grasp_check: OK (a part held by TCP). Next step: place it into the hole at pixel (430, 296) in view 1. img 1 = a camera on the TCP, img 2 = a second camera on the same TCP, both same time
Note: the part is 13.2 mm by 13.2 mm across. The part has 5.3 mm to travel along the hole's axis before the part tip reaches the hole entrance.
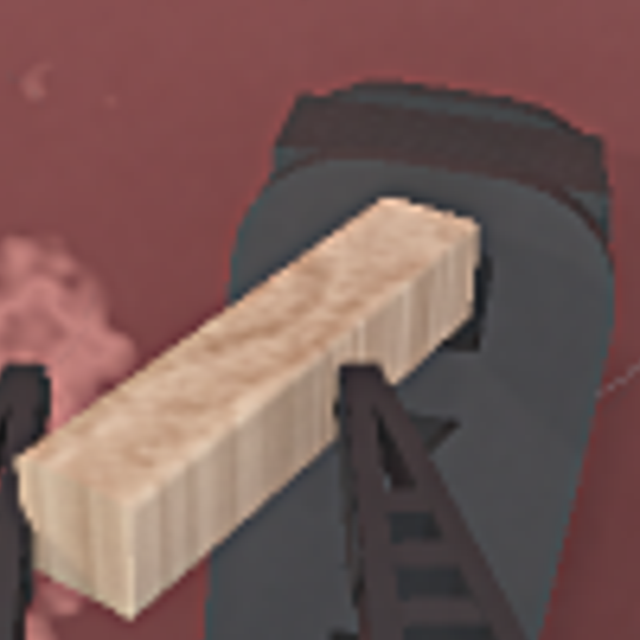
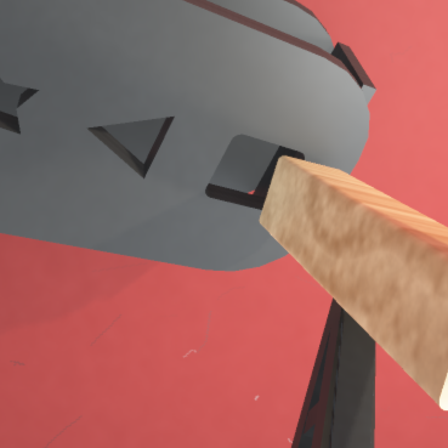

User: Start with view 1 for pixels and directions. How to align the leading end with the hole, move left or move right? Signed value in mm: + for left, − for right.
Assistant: -1.5
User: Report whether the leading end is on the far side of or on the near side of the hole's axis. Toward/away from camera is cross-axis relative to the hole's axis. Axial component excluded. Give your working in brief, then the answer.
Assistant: View 1: leading end at (426, 257), hole at (430, 296)
View 2: leading end at (302, 197), hole at (255, 174)
Let g be the gap along the axis, d the offset away from view 1's camera, and s the offset to the right in view 1
s ≈ -1.5 mm
In view 1 it looks -4.5 mm out along the axis: 0.47 g + 0.88 d + 0.01 s = -4.5
In view 2 it looks 6.3 mm out along the axis: 0.59 g - 0.52 d + 0.62 s = 6.3
Solving: g = 5.3 mm, d = -7.9 mm
Final answer: near side
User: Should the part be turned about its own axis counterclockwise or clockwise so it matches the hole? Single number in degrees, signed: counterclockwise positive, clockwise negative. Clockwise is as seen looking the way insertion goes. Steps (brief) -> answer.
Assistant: Across its leading end, its midline runs from (379, 243) to (474, 273)
Matched to the hole, that would run from (379, 240) to (474, 275)
So it's rolled about 3° counterclockwise
Final answer: -3
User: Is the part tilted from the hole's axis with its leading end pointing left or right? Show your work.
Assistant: Leading end at (426, 257)
50 mm back along its center line: (173, 460)
If it were straight, that would be at (371, 499)
The difference has a component of 206.1 px left
At about 10.69 px/mm, that's 206.1 / 10.69 = 19.3 mm
Its back end leans asin(19.3 / 50) = 23° that way, so its leading end points right
Final answer: right
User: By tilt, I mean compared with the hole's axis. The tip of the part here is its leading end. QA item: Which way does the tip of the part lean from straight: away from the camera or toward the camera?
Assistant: The tip leans 5° toward the camera.
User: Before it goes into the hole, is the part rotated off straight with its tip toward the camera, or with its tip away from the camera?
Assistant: It's rotated with its tip toward the camera.
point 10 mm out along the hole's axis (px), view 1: (422, 335)
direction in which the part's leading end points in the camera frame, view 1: [0.60, -0.39, 0.70]
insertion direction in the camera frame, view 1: [0.24, -0.44, 0.87]
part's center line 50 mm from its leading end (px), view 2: (437, 295)
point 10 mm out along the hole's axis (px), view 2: (264, 207)
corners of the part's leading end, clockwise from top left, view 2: (279, 154), (344, 171), (323, 237), (257, 224)
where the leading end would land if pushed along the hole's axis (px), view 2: (296, 180)
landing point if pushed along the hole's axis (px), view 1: (430, 239)
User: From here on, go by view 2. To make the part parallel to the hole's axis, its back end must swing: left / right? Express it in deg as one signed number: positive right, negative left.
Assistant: -12
